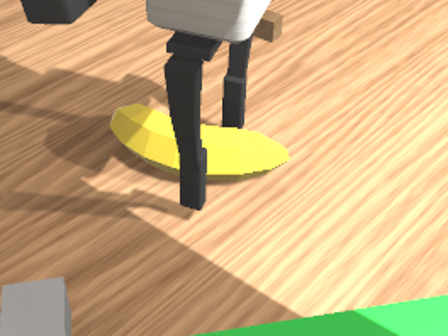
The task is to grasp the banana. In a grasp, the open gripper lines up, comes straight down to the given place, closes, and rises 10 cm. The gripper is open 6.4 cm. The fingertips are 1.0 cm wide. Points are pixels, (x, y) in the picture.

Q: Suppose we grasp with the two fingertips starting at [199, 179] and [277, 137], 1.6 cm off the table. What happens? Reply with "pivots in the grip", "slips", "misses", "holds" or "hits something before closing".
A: slips
